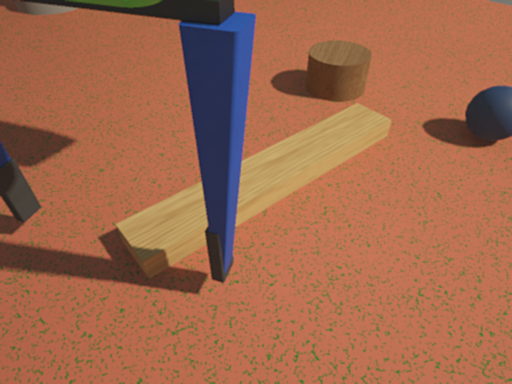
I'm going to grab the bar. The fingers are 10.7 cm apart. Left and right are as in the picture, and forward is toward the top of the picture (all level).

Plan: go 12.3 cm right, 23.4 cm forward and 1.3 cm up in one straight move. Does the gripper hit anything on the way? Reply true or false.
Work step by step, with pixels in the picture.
Path of the gripper's tip: [118, 240] to [312, 39]
Height above the table: 1.3 cm to 2.6 cm
After 19.9 cm, a finger hits the cylinder at [352, 64].
Answer: true
